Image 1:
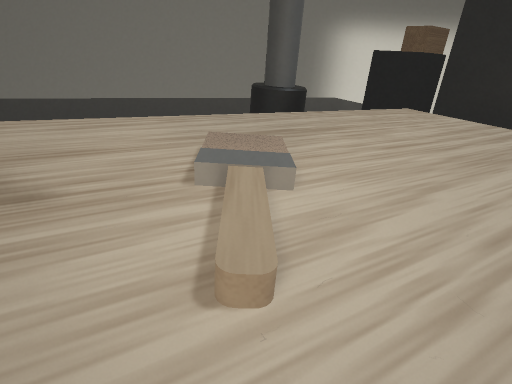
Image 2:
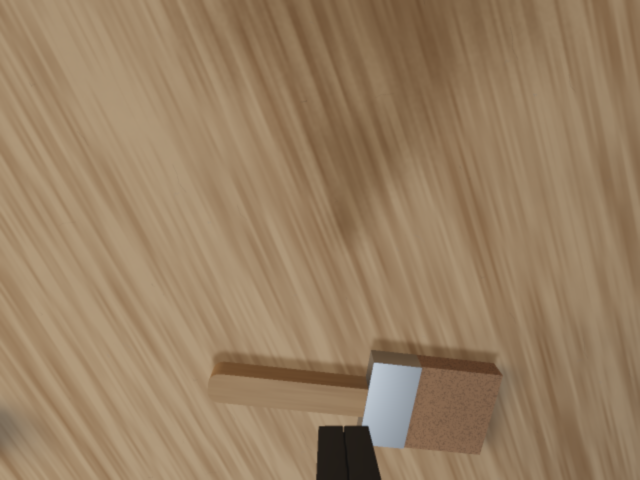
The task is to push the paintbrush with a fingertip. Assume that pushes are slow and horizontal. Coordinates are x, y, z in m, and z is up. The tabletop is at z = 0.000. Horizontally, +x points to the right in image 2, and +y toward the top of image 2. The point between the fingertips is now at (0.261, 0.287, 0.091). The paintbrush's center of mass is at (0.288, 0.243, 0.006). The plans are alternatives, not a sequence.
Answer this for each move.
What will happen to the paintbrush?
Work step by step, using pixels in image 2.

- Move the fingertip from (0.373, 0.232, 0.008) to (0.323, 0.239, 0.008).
Center of mass: (378, 398)
Path: (526, 415) to (440, 406)
The line of the push goes through the center of mass.
That leaves almost no lever to turn it.
Answer: It slides along with almost no turn.

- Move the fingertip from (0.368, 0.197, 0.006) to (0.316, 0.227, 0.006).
Center of mass: (378, 398)
Path: (509, 463) to (425, 421)
The line of the push goes through the center of mass.
That leaves almost no lever to turn it.
Answer: It slides along with almost no turn.
